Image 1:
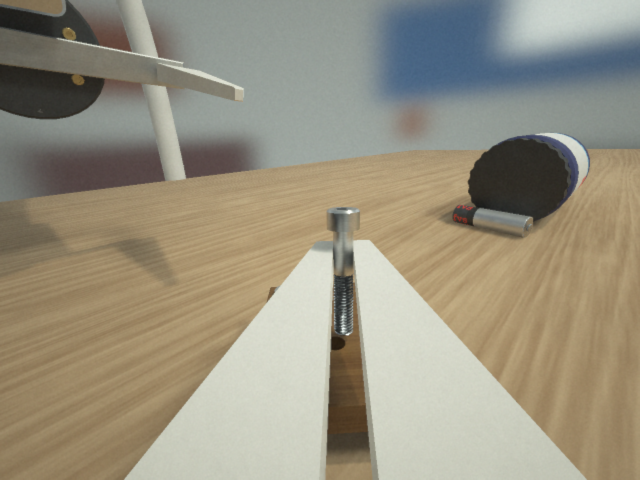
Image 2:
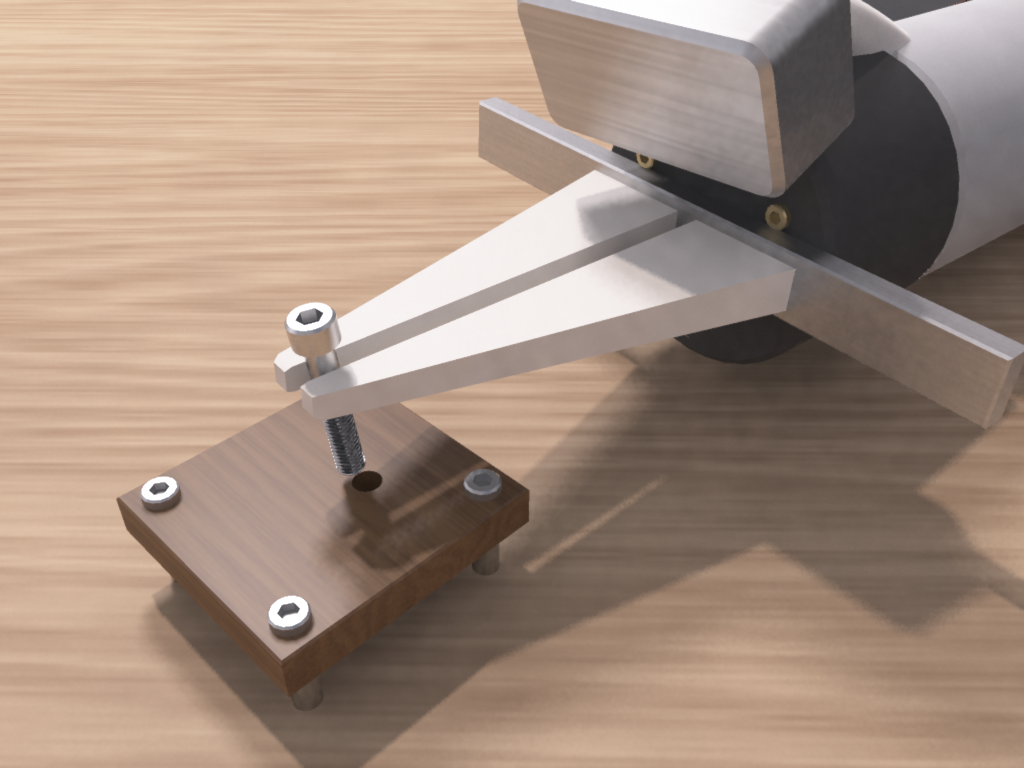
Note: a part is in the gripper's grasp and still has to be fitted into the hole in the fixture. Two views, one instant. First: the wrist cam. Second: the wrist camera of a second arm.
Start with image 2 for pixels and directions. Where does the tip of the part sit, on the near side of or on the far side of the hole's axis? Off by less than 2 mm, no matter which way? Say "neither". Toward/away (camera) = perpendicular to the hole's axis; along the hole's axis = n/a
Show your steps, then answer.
Image 2: leading end at [351, 466], hole at [367, 481]
Image 1: leading end at [343, 330], hole at [335, 343]
Let g be the gap along the axis, d the offset away from image 2's camera, and s the offset to the right in image 2
s ≈ -2.2 mm
In image 2 it looks 2.9 mm out along the axis: 0.74 g + 0.67 d + 0.01 s = 2.9
In image 1 it looks 3.0 mm out along the axis: 0.77 g - 0.31 d - 0.56 s = 3.0
Solving: g = 2.8 mm, d = 1.3 mm
Answer: neither
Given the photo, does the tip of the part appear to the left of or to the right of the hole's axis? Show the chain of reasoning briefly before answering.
Leading end at [351, 466], hole at [367, 481]
Gap along the axis ≈ 2.8 mm
Pushed straight in, it lands at [353, 478]
Its miss has a component of 13.3 px left
Scale that way ≈ 5.95 px/mm
Offset = 13.3 / 5.95 = 2.2 mm
Answer: left
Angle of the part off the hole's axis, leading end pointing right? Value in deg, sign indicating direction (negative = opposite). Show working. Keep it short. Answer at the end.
Leading end at [351, 466]
30 mm back along its center line: [311, 324]
If it were straight, that would be at [330, 317]
The difference has a component of 19.2 px left
At about 6.77 px/mm, that's 19.2 / 6.77 = 2.8 mm
Its back end leans asin(2.8 / 30) = 5° that way, so its leading end points right
Answer: 5
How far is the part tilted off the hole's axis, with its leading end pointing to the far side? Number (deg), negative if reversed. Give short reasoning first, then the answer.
Leading end at [351, 466]
30 mm back along its center line: [311, 324]
If it were straight, that would be at [330, 317]
The difference has a component of 3.8 px to the near side
At about 3.64 px/mm, that's 3.8 / 3.64 = 1.0 mm
Its back end leans asin(1.0 / 30) = 2° that way, so its leading end points to the far side
Answer: 2
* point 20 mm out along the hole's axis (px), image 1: [333, 272]
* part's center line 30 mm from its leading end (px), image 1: [343, 215]
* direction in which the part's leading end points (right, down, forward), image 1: [0.02, 0.97, 0.24]
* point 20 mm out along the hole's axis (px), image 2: [354, 387]
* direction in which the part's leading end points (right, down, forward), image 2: [0.10, 0.76, 0.65]
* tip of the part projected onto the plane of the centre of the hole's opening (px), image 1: [343, 339]
